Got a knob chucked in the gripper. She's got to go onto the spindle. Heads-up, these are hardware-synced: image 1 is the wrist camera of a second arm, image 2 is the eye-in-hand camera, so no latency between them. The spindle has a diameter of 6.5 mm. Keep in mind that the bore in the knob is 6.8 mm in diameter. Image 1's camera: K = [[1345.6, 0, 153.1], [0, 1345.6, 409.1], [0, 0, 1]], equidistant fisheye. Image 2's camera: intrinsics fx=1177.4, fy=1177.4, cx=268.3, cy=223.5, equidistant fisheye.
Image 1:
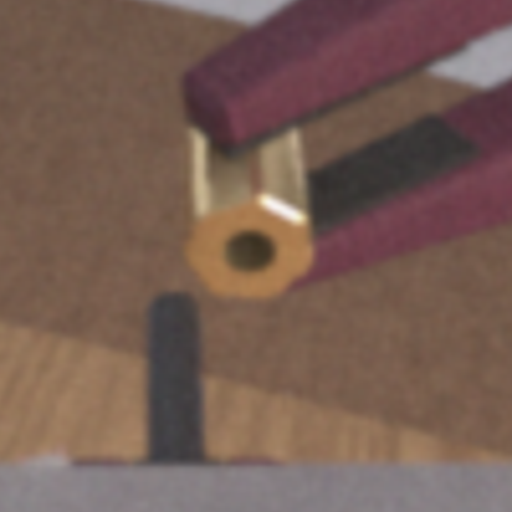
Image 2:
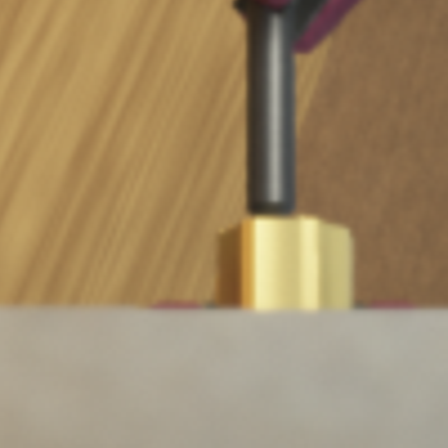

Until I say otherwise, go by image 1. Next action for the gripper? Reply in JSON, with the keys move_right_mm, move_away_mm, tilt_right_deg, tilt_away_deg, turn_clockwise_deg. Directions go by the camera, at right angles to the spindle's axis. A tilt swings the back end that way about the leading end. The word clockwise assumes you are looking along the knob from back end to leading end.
{"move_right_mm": -9.4, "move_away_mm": 3.2, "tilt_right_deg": 0, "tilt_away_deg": 0, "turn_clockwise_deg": 0}
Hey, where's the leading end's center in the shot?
(249, 251)
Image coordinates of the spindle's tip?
(173, 303)
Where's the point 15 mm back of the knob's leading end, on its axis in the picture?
(242, 178)
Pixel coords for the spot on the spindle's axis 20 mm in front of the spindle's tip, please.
(171, 203)
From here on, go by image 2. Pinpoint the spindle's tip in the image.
(270, 220)
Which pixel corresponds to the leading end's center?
(283, 236)
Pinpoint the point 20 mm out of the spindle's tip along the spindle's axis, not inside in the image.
(269, 373)
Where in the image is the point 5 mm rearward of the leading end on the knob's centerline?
(284, 276)
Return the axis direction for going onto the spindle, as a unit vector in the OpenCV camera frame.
[0.00, -0.95, 0.31]
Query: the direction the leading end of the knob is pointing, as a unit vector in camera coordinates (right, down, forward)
[0.00, -0.95, 0.31]
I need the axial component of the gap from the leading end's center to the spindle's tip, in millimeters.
5.1 mm
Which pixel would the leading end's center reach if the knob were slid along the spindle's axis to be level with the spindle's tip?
(283, 195)
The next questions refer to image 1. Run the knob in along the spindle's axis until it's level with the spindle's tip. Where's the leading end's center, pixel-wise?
(251, 278)
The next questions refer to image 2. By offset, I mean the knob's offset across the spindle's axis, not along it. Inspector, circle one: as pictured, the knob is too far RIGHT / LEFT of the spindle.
Right
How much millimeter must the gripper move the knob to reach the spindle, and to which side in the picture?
1.7 mm to the left
